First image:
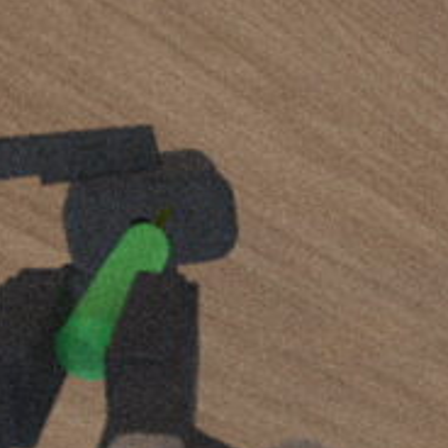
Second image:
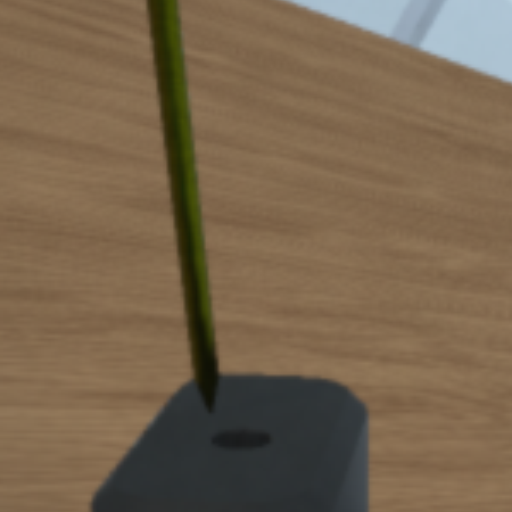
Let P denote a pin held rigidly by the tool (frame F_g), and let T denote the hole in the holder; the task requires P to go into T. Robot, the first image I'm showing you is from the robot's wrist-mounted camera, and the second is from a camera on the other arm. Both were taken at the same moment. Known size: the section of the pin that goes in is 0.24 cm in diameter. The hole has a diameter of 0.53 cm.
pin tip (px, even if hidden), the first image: (167, 207)
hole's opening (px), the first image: (141, 229)
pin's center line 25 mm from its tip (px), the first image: (154, 231)
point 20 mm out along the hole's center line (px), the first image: (144, 248)
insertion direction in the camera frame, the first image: [-0.16, -0.39, 0.91]
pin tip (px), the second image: (210, 412)
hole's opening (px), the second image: (241, 438)
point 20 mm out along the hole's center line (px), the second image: (226, 206)
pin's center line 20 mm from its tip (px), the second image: (185, 198)
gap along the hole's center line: 0.2 mm
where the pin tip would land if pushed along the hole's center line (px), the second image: (210, 414)
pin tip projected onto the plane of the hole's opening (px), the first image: (167, 207)
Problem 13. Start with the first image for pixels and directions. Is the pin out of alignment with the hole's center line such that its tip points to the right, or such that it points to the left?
right
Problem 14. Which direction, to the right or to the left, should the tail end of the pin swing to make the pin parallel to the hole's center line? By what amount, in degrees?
9.1 deg right
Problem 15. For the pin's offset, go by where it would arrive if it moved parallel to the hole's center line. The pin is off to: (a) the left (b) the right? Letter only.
b
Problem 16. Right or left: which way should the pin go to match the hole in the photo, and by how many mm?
Left, 6.0 mm
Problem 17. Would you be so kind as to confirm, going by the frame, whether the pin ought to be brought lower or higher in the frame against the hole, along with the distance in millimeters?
Lower, 4.7 mm
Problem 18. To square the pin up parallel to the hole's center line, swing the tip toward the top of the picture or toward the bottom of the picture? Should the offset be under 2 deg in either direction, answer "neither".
neither
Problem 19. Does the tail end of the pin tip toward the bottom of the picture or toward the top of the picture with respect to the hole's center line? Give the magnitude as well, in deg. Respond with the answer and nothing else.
0.8 deg down
